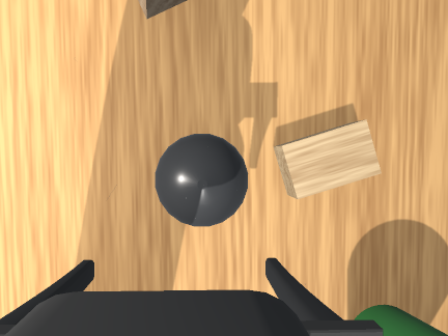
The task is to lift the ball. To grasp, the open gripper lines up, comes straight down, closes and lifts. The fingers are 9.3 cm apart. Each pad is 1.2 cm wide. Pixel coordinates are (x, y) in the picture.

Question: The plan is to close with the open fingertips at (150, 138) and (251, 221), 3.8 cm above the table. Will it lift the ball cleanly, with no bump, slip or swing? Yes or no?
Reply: Yes
